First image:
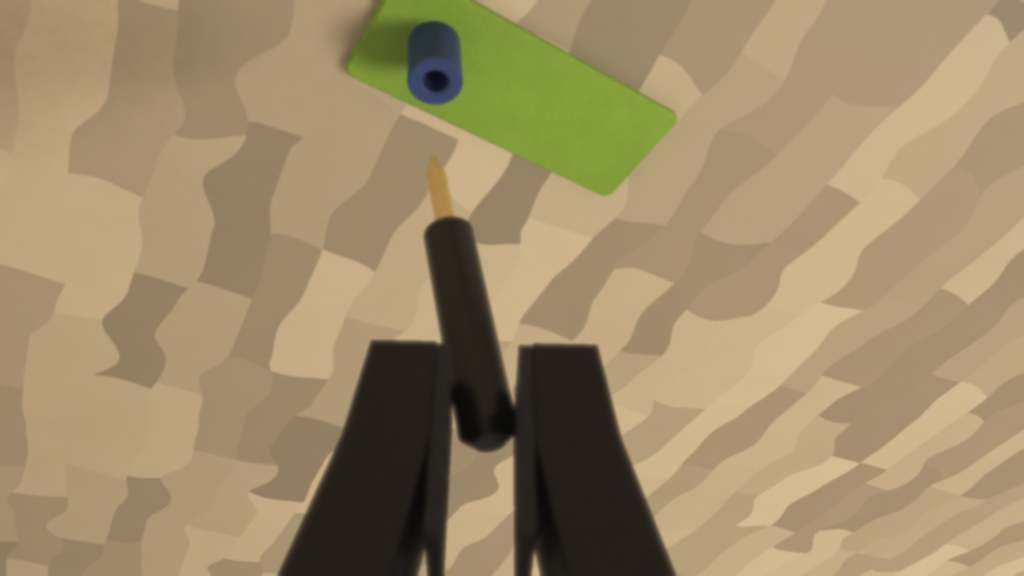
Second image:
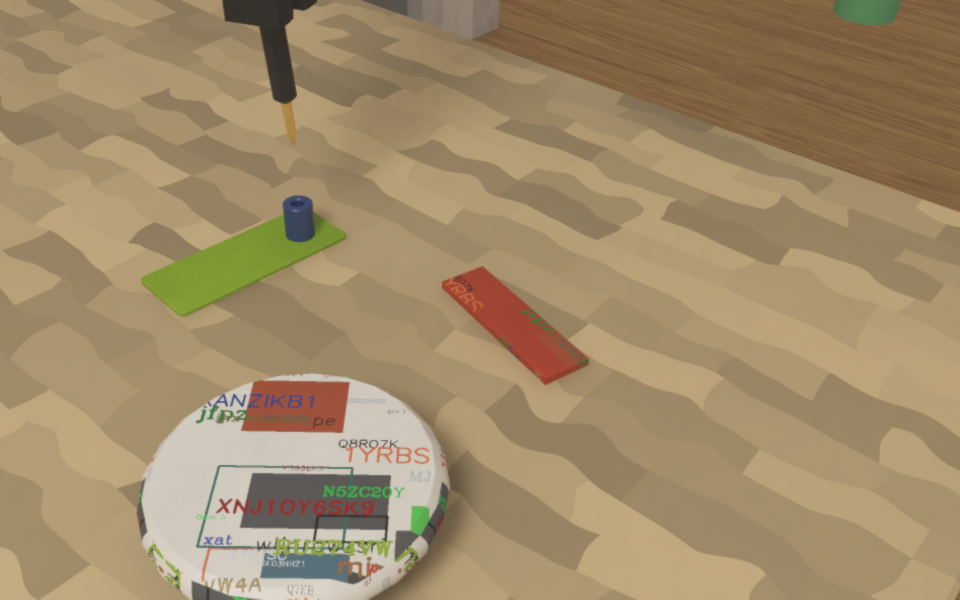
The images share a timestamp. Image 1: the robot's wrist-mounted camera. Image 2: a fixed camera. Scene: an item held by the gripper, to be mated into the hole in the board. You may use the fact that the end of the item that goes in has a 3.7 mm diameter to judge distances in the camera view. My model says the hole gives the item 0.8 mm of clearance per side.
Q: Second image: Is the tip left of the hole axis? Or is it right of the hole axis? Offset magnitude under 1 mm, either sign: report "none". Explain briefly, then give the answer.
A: Tip at (294, 145), hole at (297, 202)
Gap along the axis ≈ 25.1 mm
Pushed straight in, it lands at (299, 201)
Its miss has a component of 1.8 px right
Scale that way ≈ 2.55 px/mm
Offset = 1.8 / 2.55 = 0.7 mm
=> none
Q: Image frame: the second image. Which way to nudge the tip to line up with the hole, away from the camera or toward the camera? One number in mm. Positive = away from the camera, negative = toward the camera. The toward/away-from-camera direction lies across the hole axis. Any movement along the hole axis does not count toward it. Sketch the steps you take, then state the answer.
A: The second image: tip at (294, 145), hole at (297, 202)
The first image: tip at (432, 154), hole at (435, 82)
Let g be the gap along the axis, d the offset away from the second image's camera, and s the offset to the right in the second image
s ≈ 0.7 mm
In the second image it looks 21.7 mm out along the axis: 0.85 g + 0.53 d = 21.7
In the first image it looks -1.0 mm across the axis (right is positive): -0.9 d - 0.43 s = -1.0
Solving: g = 25.0 mm, d = 0.8 mm
=> -0.8
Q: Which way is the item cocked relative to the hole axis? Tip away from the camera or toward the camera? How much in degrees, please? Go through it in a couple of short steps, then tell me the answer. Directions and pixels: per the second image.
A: If it were straight, the item would be seen about 61° from end-on
It's seen about 56° from end-on
Its rear end leans 61 - 56 = 5° toward the camera, so its tip points away from the camera
=> 5° away
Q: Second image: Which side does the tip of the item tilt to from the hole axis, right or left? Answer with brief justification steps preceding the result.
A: Tip at (294, 145)
30 mm back along its center line: (281, 76)
If it were straight, that would be at (287, 72)
The difference has a component of 6.4 px left
At about 2.81 px/mm, that's 6.4 / 2.81 = 2.3 mm
Its rear end leans asin(2.3 / 30) = 4° that way, so its tip points right
=> Right
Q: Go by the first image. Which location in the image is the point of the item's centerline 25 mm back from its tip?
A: (450, 246)
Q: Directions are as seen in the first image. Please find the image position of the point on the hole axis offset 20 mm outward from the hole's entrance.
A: (436, 140)
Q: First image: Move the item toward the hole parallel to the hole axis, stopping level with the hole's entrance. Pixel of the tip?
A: (430, 81)
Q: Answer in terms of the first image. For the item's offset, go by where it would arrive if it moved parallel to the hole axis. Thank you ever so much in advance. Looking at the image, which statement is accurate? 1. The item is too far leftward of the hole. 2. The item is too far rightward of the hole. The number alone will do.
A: 1
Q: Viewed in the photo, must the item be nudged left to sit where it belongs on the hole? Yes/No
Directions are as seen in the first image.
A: No
